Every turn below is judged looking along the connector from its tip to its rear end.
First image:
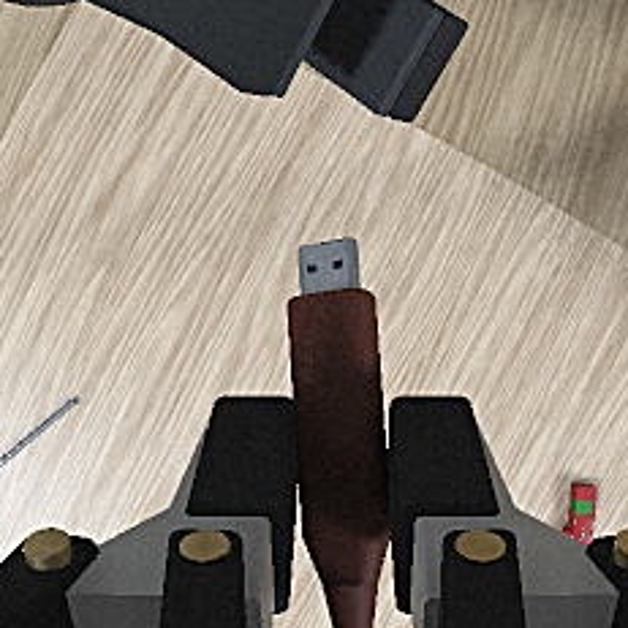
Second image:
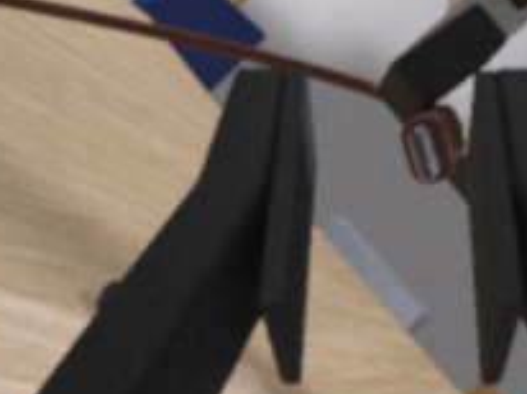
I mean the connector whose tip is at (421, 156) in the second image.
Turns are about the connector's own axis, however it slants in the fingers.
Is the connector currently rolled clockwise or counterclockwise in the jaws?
Clockwise
